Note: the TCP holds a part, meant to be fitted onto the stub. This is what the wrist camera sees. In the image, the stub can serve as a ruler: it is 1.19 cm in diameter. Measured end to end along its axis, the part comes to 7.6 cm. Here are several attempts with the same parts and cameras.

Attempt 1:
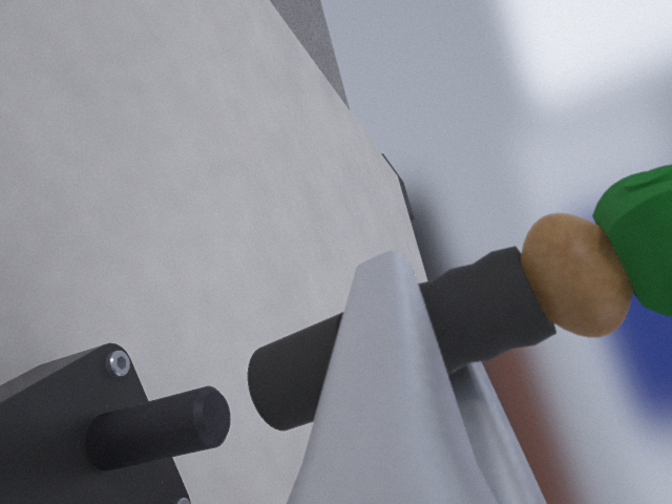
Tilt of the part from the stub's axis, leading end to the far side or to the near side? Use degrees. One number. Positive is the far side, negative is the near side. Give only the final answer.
8

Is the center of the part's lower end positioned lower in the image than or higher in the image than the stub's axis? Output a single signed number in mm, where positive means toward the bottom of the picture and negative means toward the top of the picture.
-2.5

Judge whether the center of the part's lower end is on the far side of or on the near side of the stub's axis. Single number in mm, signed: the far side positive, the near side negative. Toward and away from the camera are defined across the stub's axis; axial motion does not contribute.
1.5
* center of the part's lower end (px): (274,387)

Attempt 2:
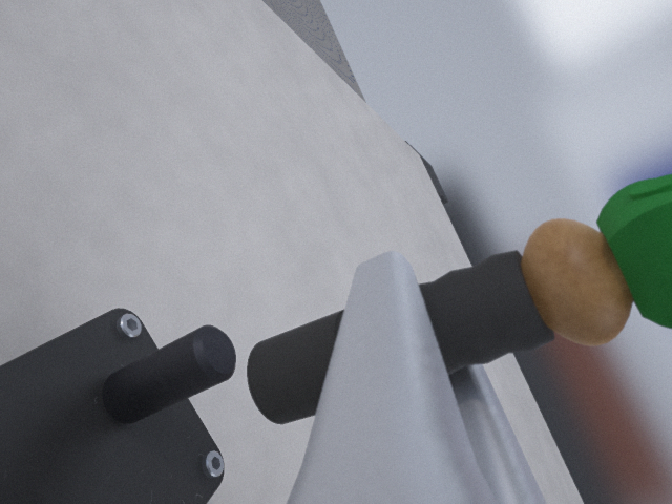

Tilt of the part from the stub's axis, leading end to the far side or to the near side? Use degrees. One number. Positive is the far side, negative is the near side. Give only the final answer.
3

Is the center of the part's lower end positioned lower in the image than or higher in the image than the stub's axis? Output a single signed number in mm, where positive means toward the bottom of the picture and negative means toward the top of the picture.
10.0

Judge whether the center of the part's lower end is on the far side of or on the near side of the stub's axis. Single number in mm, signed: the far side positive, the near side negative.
2.8
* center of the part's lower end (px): (274,381)

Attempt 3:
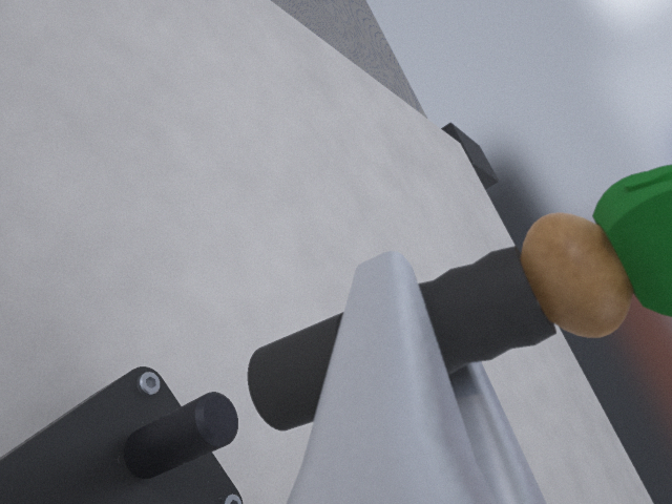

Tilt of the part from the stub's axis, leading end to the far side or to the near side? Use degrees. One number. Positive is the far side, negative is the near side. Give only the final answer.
-5

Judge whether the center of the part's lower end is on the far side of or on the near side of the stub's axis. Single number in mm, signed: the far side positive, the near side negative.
-2.7
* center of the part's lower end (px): (274,387)

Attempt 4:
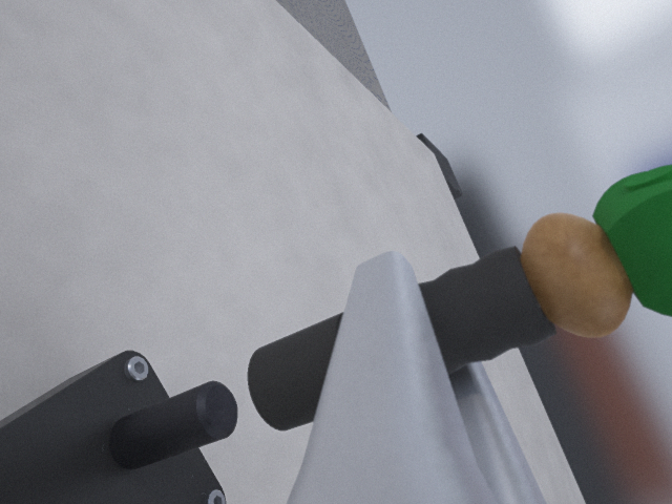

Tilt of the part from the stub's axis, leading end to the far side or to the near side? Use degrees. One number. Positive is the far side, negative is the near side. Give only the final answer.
0

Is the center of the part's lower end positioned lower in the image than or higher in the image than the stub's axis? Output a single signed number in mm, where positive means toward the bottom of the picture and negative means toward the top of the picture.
0.0

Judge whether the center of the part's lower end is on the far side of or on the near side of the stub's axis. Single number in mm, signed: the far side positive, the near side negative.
0.0
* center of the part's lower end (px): (274,387)

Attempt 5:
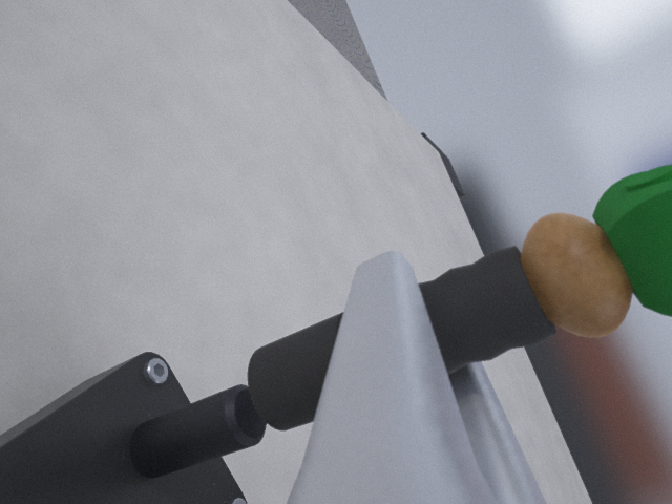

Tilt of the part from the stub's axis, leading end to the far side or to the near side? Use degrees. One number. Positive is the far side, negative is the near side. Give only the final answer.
0

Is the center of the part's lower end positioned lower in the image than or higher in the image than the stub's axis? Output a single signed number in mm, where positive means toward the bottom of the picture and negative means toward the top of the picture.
-2.9

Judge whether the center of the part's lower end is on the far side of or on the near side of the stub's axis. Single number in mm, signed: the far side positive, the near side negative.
2.0
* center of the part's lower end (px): (274,387)

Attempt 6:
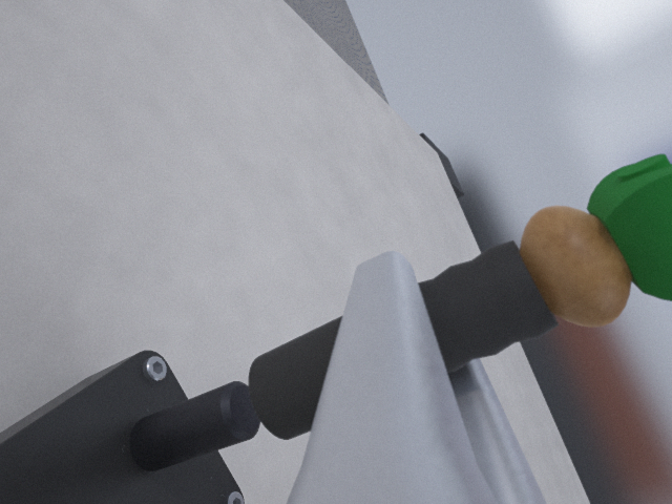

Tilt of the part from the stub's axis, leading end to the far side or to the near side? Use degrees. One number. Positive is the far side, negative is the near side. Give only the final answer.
-2

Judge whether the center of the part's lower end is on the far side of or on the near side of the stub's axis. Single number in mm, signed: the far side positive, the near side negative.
-1.8
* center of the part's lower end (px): (275,396)

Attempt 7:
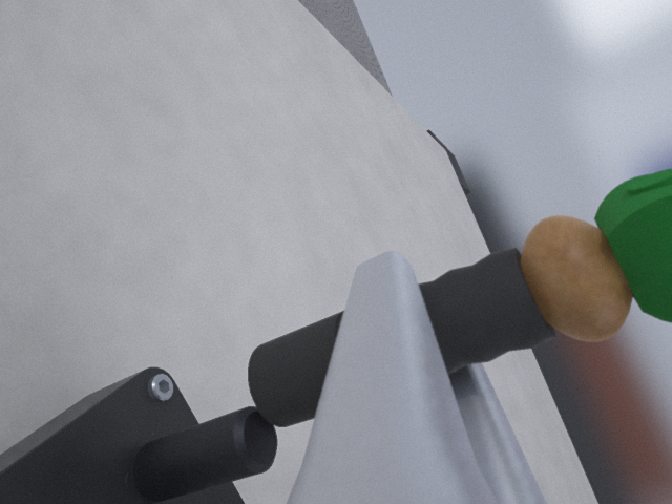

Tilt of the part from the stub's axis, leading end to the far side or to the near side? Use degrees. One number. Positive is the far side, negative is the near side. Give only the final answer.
1

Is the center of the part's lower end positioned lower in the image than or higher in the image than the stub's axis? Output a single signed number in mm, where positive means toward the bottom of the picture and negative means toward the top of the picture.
-8.3

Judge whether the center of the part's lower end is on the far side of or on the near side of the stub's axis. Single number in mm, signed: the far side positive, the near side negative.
5.7
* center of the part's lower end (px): (275,384)

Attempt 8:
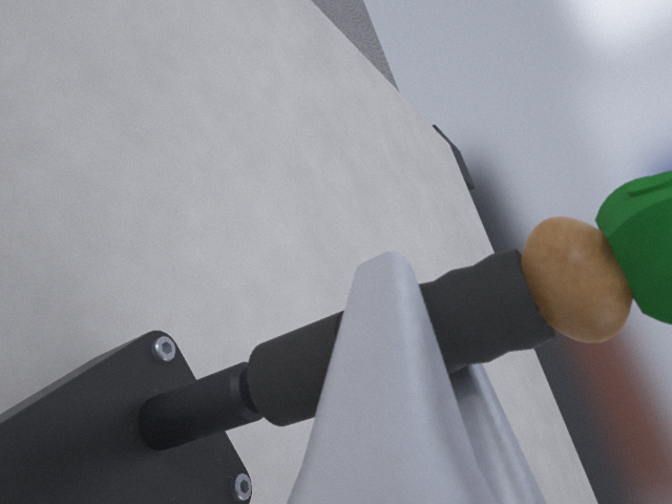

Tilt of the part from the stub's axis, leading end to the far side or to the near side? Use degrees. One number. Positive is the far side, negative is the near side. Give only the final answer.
0

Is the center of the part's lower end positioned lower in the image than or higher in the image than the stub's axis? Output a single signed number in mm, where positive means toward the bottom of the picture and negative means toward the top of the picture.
0.2

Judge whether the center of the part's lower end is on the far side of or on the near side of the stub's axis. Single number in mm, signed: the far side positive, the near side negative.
0.3
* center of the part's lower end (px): (274,383)
